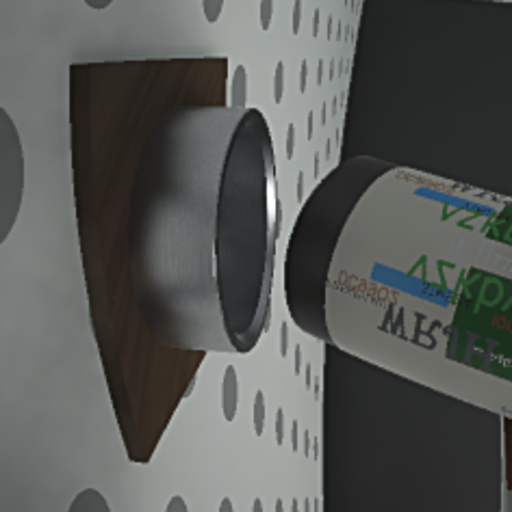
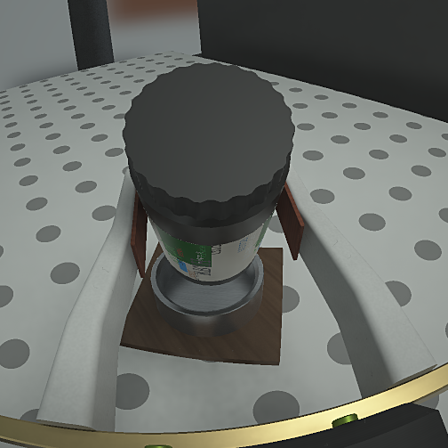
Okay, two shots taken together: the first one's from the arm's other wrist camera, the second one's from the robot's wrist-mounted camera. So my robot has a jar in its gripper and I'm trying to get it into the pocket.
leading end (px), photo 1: (338, 245)
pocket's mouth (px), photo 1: (252, 230)
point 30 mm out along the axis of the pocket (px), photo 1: (361, 236)
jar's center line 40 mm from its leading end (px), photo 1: (474, 294)
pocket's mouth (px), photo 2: (207, 271)
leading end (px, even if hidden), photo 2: (210, 240)
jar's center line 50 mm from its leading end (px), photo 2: (210, 203)
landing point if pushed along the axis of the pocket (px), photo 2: (212, 270)
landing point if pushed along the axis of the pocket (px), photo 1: (253, 240)

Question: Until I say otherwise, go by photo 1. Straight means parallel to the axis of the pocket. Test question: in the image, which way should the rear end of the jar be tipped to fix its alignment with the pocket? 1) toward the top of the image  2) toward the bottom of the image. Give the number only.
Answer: 1

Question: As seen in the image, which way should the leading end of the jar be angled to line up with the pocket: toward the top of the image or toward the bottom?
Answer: bottom

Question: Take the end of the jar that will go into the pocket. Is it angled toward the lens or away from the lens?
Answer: Away from the lens
